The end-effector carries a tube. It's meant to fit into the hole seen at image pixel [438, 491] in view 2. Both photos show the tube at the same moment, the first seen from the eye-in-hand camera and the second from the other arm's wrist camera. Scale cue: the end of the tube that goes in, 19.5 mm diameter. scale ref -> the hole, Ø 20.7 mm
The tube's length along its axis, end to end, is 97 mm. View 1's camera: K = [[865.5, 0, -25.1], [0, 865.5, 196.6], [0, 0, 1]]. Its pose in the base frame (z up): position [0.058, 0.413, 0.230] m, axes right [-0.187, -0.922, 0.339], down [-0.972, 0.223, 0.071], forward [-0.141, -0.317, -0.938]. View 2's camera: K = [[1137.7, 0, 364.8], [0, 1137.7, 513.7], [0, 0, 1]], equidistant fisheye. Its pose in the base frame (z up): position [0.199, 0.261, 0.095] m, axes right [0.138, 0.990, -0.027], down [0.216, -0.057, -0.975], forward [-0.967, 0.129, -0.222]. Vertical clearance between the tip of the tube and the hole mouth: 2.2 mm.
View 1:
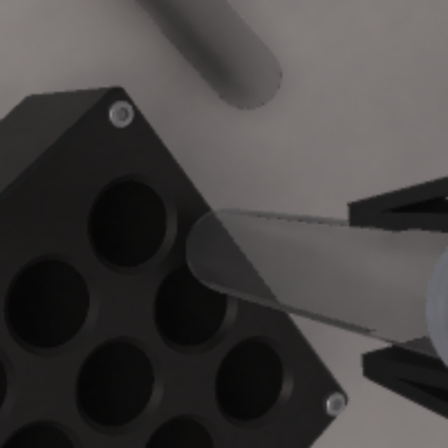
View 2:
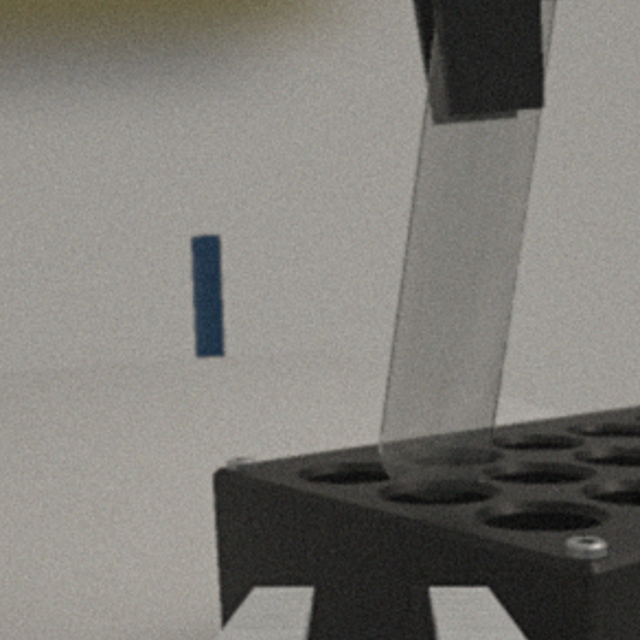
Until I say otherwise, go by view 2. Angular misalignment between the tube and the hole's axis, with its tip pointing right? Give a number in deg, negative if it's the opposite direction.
-9
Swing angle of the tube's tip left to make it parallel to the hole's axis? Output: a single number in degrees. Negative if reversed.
-9
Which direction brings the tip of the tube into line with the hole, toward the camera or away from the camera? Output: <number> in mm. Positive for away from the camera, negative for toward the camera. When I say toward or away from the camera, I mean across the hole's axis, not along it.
14.9
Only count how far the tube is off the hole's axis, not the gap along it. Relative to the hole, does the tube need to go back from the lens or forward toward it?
Back from the lens, 14.9 mm.
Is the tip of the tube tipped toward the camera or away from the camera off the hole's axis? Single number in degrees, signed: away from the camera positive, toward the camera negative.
2
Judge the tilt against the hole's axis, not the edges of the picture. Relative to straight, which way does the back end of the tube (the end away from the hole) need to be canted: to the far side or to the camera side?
Far side
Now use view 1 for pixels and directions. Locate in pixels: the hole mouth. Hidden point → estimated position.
(196, 306)
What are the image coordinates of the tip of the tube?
(209, 246)
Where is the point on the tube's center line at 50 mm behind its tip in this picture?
(331, 270)
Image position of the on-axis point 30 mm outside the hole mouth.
(278, 333)
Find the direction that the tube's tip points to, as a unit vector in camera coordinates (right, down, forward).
[-0.18, -0.03, 0.98]
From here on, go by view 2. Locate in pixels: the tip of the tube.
(426, 497)
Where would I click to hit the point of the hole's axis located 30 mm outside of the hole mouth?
(435, 333)
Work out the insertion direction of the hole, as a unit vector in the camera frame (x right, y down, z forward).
[0.03, 0.97, 0.22]
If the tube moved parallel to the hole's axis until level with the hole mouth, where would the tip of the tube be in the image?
(427, 509)
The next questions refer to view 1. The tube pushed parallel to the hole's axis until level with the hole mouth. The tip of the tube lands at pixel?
(204, 245)
